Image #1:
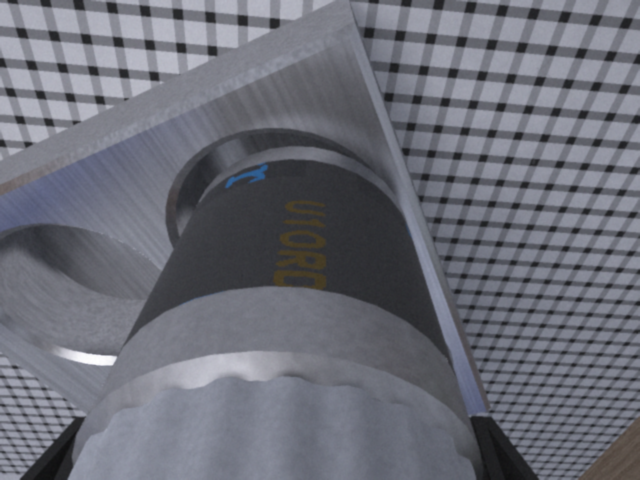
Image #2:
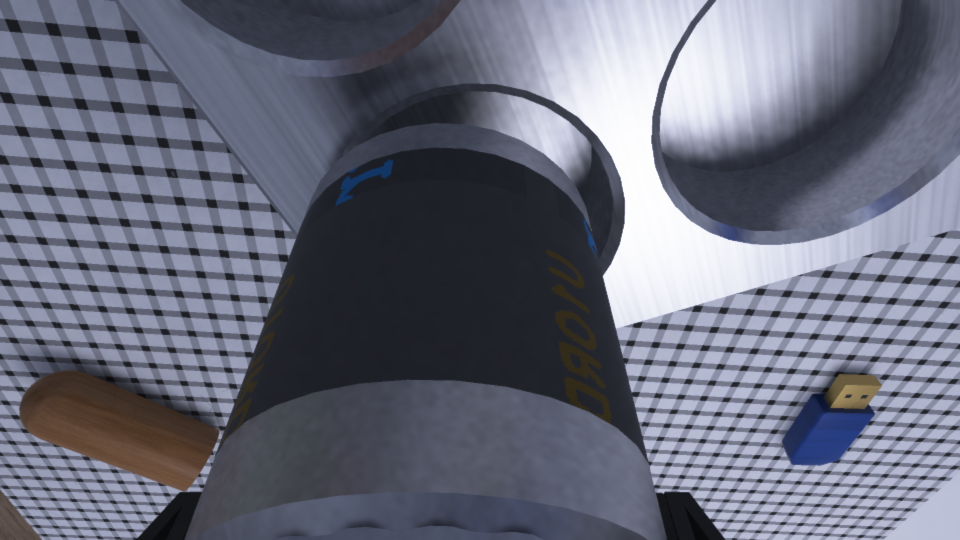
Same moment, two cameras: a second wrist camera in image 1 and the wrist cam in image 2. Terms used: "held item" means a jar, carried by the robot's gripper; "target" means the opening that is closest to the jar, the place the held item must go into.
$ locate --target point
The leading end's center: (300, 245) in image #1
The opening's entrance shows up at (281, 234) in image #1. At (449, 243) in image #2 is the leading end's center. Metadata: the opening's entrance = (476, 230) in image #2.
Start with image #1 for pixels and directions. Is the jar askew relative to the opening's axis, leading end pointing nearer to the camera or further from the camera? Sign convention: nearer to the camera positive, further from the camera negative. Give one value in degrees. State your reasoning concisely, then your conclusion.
If it were straight, the jar would be seen about 39° from end-on
It's seen about 33° from end-on
Its rear end leans 39 - 33 = 6° nearer to the camera, so its leading end points further from the camera
Final answer: -6
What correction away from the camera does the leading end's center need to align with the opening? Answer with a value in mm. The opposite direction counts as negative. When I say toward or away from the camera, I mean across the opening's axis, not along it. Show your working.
Image #1: leading end at (300, 245), opening at (281, 234)
Image #2: leading end at (449, 243), opening at (476, 230)
Let g be the gap along the axis, d the offset away from image #1's camera, and s the offset to the right in image #1
s ≈ 5.1 mm
In image #1 it looks 2.0 mm out along the axis: 0.61 g + 0.79 d - 0.03 s = 2.0
In image #2 it looks 2.6 mm out along the axis: 0.55 g - 0.83 d - 0.08 s = 2.6
Solving: g = 4.4 mm, d = -0.7 mm
Final answer: 0.7
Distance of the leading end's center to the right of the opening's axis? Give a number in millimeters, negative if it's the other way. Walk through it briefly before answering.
Leading end at (300, 245), opening at (281, 234)
Gap along the axis ≈ 4.4 mm
Pushed straight in, it lands at (301, 234)
Its miss has a component of 19.9 px to the right
Scale that way ≈ 3.93 px/mm
Offset = 19.9 / 3.93 = 5.1 mm
Final answer: 5.1
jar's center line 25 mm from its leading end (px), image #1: (294, 313)
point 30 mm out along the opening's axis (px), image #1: (270, 325)
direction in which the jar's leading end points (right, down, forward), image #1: [0.01, -0.53, 0.85]
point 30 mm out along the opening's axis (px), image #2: (475, 339)
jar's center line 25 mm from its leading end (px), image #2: (444, 347)
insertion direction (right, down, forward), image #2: [0.00, -0.61, 0.79]
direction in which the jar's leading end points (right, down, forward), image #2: [-0.01, -0.69, 0.73]
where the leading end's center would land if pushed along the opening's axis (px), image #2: (450, 230)
